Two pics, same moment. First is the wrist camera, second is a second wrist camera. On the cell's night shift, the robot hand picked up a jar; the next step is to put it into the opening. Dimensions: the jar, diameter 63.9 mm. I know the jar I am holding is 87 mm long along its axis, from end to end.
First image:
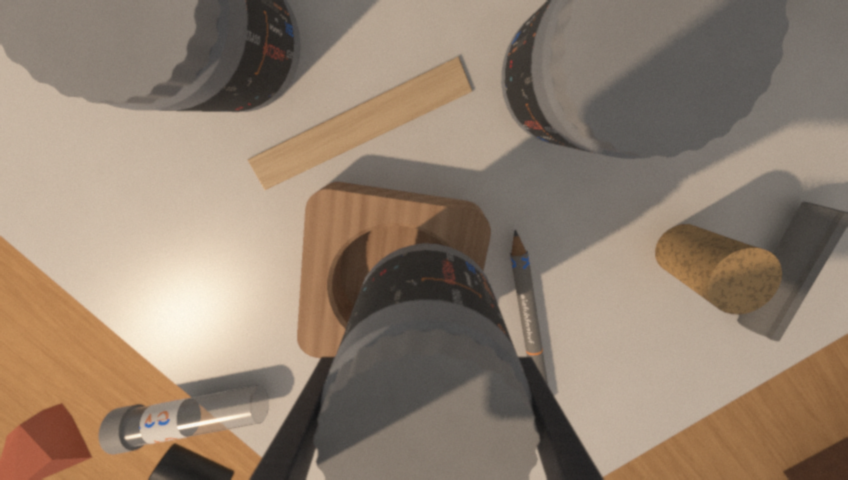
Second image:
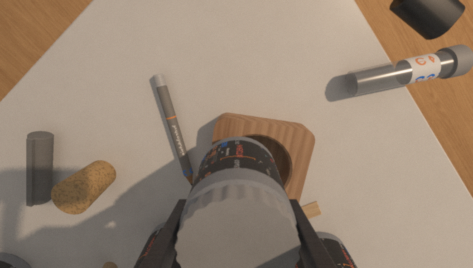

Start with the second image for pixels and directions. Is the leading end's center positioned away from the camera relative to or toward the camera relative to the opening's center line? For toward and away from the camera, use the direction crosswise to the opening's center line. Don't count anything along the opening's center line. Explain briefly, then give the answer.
The second image: leading end at (237, 171), opening at (254, 170)
The first image: leading end at (426, 306), opening at (397, 290)
Let g be the gap along the axis, d the offset away from the second image's camera, and s the offset to the right in the second image
s ≈ -14.2 mm
In the second image it looks -1.5 mm out along the axis: 0.45 g + 0.89 d + 0.07 s = -1.5
In the first image it looks 5.2 mm out along the axis: 0.41 g - 0.88 d + 0.23 s = 5.2
Solving: g = 9.3 mm, d = -5.3 mm
Final answer: toward

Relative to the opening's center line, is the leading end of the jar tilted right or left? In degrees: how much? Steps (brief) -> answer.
Leading end at (237, 171)
50 mm back along its center line: (237, 206)
If it were straight, that would be at (237, 206)
The difference has a component of 0.0 px left
At about 1.56 px/mm, that's 0.0 / 1.56 = 0.0 mm
Its tail end leans asin(0.0 / 50) = 0° that way
Final answer: 0°

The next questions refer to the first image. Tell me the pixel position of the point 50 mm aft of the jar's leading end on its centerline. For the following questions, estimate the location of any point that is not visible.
(426, 369)

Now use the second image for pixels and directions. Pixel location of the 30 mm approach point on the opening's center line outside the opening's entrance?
(256, 188)

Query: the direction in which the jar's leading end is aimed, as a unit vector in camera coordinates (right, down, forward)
[0.00, -0.29, 0.96]

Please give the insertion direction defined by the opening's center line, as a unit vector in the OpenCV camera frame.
[0.00, -0.29, 0.96]

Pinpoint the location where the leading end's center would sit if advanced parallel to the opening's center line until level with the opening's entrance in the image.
(237, 166)

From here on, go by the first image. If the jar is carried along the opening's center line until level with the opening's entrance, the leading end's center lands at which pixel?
(426, 297)

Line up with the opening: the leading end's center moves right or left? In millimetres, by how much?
left, 14.9 mm

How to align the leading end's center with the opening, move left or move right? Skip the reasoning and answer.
left
